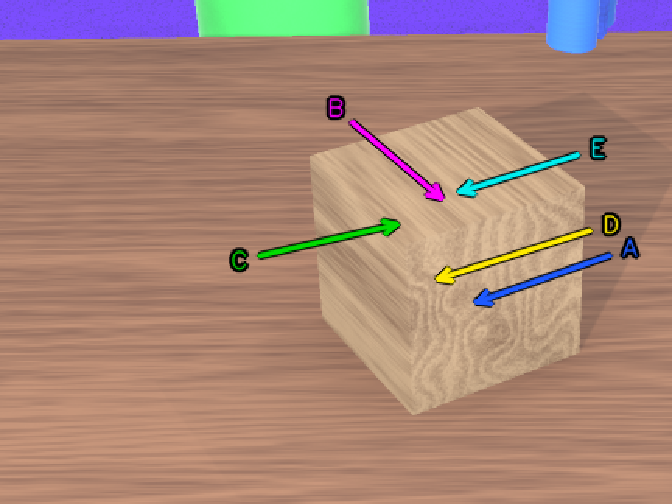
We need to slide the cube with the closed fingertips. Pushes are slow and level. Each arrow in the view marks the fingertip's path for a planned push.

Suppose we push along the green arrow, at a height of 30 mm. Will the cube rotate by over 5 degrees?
Yes.
